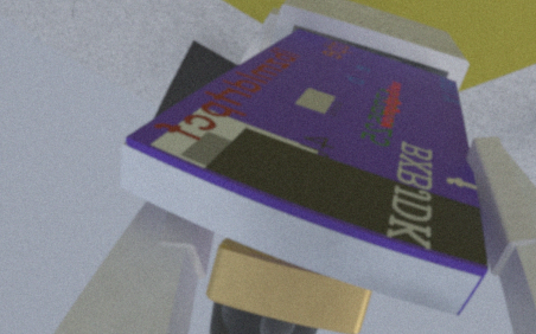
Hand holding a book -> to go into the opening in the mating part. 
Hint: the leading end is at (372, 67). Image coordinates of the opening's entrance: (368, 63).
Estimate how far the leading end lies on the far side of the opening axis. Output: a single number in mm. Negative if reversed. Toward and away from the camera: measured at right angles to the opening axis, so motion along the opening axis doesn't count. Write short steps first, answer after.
Leading end at (372, 67), opening at (368, 63)
Gap along the axis ≈ 7.1 mm
Pushed straight in, it lands at (372, 61)
Its miss has a component of 1.6 px to the near side
Scale that way ≈ 2.32 px/mm
Offset = 1.6 / 2.32 = 0.7 mm
Answer: -0.7
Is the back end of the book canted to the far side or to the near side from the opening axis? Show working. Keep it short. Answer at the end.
Leading end at (372, 67)
50 mm back along its center line: (351, 111)
If it were straight, that would be at (378, 129)
The difference has a component of 18.5 px to the near side
At about 3.11 px/mm, that's 18.5 / 3.11 = 5.9 mm
Its back end leans asin(5.9 / 50) = 7° that way, so its leading end points to the far side
Answer: near side
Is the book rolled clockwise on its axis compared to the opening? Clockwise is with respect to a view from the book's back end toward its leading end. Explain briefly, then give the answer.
Across its leading end, its midline runs from (296, 42) to (449, 93)
Matched to the opening, that would run from (297, 40) to (448, 95)
So it's rolled about 2° counterclockwise
Answer: no
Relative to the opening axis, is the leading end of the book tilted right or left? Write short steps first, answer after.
Leading end at (372, 67)
50 mm back along its center line: (351, 111)
If it were straight, that would be at (378, 129)
The difference has a component of 25.5 px left
At about 3.51 px/mm, that's 25.5 / 3.51 = 7.3 mm
Its back end leans asin(7.3 / 50) = 8° that way, so its leading end points right
Answer: right
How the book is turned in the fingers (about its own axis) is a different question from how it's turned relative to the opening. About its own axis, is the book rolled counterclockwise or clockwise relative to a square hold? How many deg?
clockwise, 15°
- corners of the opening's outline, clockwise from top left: (294, 24), (449, 72), (437, 100), (285, 54)
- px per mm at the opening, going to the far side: 2.3
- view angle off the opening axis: 20°
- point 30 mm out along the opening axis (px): (370, 93)
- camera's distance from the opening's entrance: 17.9 cm
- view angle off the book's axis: 16°
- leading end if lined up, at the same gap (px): (369, 69)
